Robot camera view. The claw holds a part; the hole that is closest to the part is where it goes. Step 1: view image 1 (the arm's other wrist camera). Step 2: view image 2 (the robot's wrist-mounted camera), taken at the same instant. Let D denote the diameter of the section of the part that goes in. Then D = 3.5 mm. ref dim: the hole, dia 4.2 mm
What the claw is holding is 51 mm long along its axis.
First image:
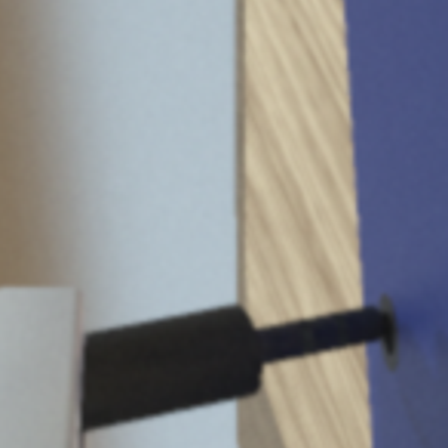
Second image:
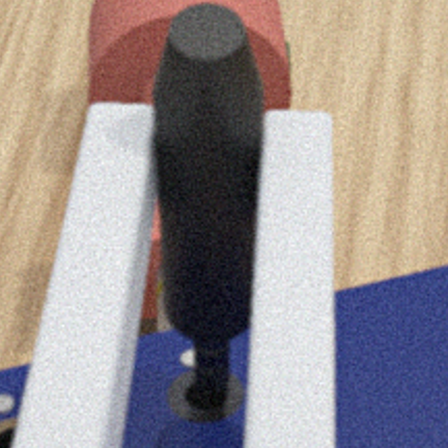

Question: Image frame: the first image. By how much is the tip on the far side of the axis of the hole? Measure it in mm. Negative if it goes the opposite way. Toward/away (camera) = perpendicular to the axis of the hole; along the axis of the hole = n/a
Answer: +1
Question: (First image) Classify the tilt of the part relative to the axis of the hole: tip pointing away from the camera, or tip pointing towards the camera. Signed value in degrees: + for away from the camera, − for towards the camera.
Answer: +13
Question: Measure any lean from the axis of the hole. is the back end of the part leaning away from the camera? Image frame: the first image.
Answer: no
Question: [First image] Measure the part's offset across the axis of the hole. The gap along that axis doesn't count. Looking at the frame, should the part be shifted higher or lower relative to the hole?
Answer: Lower
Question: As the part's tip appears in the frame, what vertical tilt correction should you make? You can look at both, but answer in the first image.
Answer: Tip tilted down
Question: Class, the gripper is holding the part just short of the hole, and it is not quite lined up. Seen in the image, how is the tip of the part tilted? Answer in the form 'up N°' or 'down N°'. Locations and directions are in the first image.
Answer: up 4°
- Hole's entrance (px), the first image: (388, 333)
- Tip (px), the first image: (379, 322)
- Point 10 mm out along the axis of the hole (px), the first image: (283, 345)
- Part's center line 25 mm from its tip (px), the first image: (131, 373)
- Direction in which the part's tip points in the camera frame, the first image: [0.94, -0.20, 0.28]
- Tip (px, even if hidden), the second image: (212, 382)
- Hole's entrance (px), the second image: (205, 394)
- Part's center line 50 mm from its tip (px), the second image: (207, 38)
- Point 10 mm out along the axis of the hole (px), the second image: (200, 320)
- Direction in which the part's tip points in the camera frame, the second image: [-0.03, 0.59, 0.81]
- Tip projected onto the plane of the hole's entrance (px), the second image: (212, 386)
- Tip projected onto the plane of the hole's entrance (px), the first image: (385, 321)
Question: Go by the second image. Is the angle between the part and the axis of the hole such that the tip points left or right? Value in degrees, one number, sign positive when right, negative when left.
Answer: -1
